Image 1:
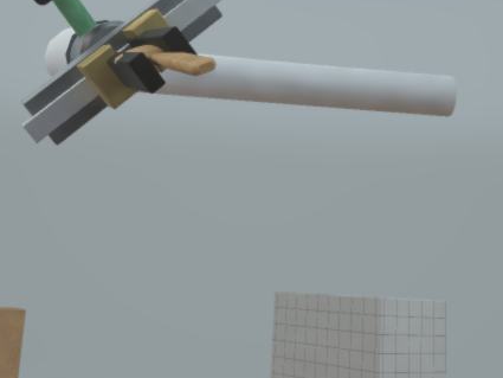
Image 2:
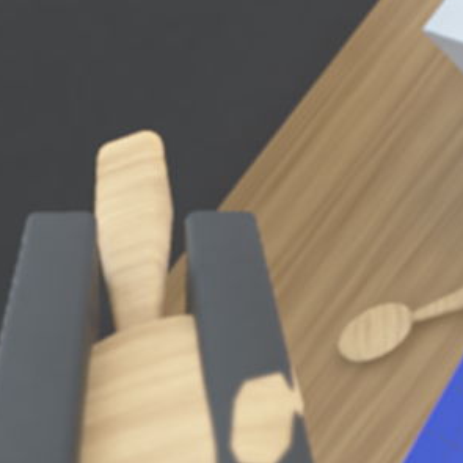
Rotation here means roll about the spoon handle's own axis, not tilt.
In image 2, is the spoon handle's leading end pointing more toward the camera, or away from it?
away
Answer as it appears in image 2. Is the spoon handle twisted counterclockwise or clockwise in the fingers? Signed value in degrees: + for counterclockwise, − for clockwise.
20
